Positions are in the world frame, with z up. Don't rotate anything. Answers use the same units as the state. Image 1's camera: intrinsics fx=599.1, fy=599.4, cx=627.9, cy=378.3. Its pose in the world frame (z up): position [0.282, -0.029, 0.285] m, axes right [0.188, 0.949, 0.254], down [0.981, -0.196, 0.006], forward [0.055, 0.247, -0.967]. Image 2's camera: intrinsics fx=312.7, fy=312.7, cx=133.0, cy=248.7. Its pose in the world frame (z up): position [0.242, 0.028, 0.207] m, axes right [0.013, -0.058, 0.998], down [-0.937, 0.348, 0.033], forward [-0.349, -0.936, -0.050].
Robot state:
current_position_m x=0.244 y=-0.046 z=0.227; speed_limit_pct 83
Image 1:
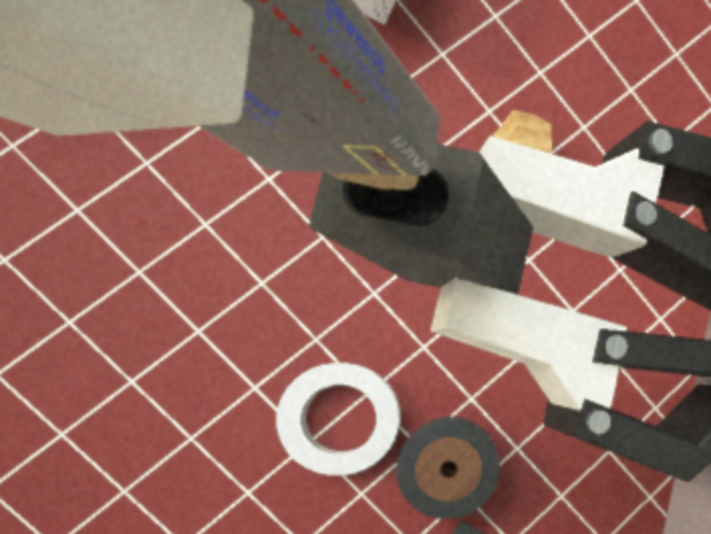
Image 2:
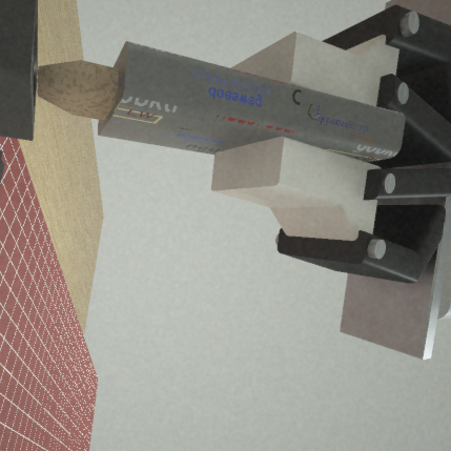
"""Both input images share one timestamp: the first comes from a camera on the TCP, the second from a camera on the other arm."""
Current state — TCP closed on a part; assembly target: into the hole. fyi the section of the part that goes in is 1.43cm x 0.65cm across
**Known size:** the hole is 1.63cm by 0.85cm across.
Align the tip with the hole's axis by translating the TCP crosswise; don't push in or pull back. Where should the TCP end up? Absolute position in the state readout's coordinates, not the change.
x=0.246 y=-0.047 z=0.227
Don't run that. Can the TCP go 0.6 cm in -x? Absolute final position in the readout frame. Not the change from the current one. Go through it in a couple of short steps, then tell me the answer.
Now at x=0.244 y=-0.046 z=0.227
Move by x=-0.006 y=0.000 z=0.000
x: 0.244 - 0.006 = 0.238
y: -0.046 + 0.000 = -0.046
z: 0.227 + 0.000 = 0.227
=> x=0.238 y=-0.046 z=0.227
